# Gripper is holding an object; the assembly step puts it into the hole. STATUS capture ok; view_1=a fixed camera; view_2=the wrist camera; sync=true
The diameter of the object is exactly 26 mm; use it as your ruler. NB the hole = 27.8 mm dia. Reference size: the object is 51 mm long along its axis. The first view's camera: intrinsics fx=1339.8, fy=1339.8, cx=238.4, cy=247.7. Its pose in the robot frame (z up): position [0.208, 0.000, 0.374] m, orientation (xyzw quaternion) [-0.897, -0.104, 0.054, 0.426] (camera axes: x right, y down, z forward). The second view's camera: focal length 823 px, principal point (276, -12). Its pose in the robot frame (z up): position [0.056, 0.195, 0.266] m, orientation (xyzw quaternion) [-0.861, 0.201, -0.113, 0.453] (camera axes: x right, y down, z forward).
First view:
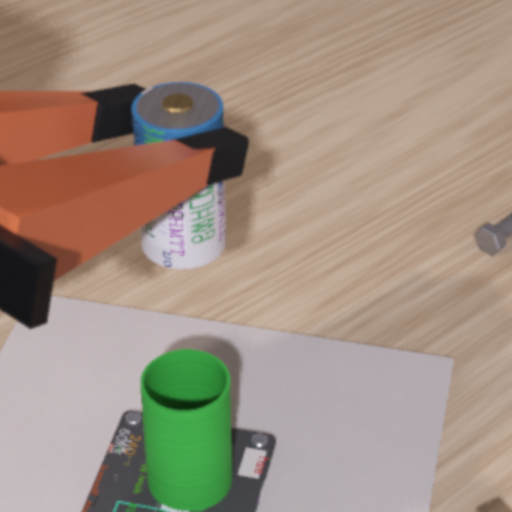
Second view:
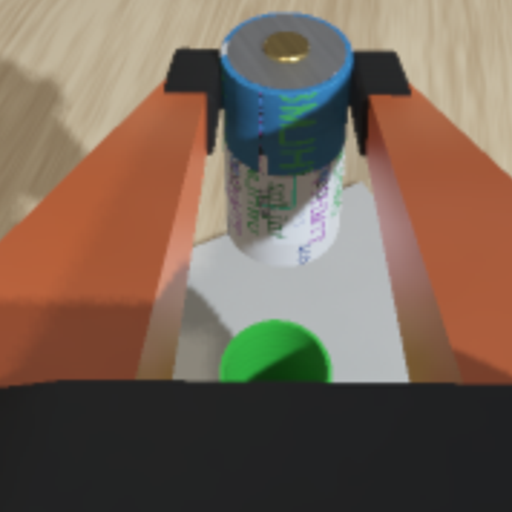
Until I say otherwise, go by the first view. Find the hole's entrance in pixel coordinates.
(185, 380)
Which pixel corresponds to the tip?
(183, 242)
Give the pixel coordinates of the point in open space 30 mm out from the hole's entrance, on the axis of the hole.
(182, 313)
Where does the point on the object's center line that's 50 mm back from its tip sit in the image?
(177, 105)
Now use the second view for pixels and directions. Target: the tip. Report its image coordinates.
(282, 220)
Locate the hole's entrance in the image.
(276, 370)
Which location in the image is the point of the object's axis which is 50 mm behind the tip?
(286, 49)
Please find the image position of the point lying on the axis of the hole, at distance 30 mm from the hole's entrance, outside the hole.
(277, 301)
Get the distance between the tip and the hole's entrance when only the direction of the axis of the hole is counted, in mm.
59 mm
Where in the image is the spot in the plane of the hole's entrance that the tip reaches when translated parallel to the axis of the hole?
(279, 365)
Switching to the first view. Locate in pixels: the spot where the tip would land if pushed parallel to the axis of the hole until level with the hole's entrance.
(189, 379)
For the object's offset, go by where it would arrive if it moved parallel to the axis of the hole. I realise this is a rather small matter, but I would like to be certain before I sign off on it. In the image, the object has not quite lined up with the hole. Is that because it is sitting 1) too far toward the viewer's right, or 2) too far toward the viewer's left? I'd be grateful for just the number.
1
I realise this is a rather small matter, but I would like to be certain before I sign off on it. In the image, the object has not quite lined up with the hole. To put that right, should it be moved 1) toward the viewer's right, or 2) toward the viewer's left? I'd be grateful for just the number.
2
